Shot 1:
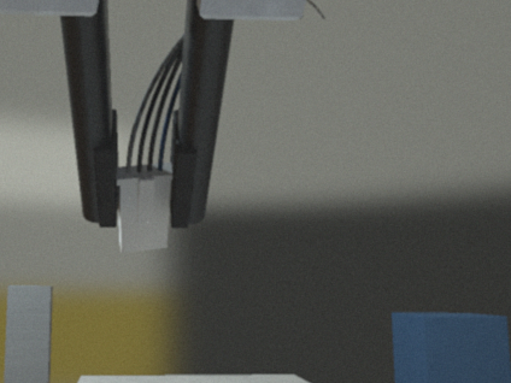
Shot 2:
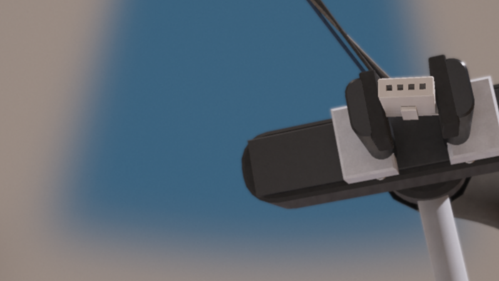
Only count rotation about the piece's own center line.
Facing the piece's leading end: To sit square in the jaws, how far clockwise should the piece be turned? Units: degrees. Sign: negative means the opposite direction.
-10

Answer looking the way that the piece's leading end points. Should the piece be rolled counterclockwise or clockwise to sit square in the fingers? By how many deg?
10° clockwise

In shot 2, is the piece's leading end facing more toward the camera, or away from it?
toward
